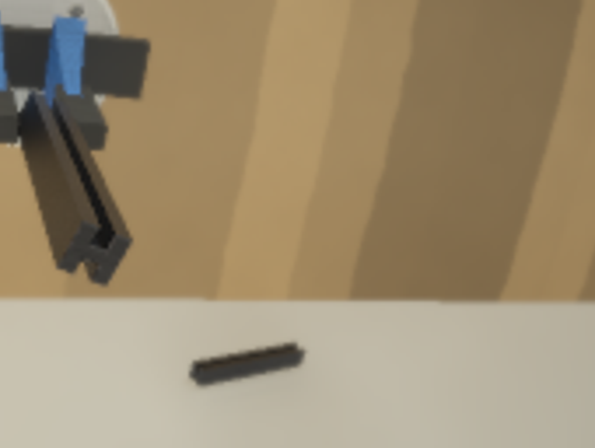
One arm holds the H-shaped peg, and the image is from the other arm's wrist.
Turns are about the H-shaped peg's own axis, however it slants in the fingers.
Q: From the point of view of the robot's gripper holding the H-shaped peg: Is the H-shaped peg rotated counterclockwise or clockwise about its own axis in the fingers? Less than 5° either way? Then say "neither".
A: Counterclockwise
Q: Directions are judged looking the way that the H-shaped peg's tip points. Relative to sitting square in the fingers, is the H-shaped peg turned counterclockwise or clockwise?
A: Counterclockwise
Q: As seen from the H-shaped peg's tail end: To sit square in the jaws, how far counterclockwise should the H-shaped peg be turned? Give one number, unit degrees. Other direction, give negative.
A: -19
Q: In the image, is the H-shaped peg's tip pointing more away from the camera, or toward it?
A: Toward
